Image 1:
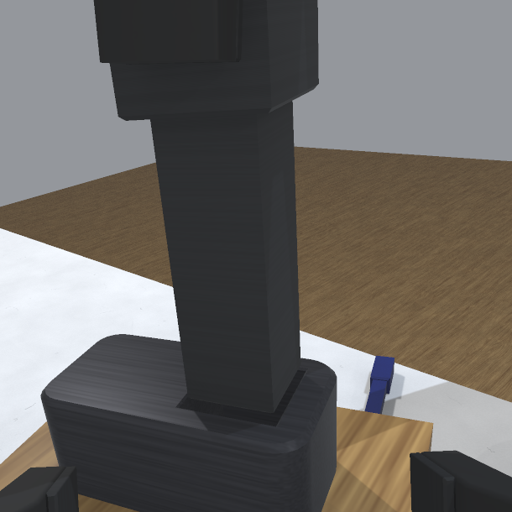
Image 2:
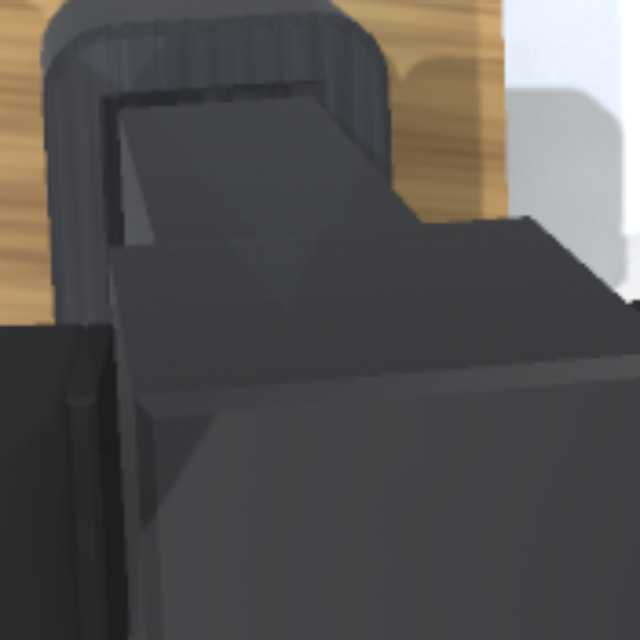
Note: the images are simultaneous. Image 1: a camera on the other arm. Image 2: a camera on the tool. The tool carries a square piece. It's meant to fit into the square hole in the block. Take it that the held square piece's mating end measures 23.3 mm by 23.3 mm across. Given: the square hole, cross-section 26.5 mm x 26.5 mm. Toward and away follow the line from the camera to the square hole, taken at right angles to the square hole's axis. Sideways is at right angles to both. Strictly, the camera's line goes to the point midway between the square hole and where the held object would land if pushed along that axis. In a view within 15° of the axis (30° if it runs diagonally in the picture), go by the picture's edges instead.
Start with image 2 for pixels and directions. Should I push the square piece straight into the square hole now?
Yes. It's lined up and straight, so push it straight in.
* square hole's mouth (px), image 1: (244, 387)
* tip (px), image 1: (246, 384)
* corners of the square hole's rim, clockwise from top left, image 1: (218, 356), (305, 369), (275, 425), (178, 406)
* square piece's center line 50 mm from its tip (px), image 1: (231, 201)
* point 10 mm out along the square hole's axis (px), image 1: (241, 355)
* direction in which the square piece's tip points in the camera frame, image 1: [0.11, 0.89, 0.45]
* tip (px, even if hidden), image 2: (218, 195)
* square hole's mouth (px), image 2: (217, 198)
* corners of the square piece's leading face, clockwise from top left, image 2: (128, 116), (301, 104), (307, 273), (136, 286)
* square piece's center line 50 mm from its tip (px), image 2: (284, 338)
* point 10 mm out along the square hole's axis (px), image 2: (227, 221)
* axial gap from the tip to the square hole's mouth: 1.2 mm
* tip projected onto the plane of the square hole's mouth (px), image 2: (217, 193)
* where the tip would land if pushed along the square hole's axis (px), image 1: (246, 387)
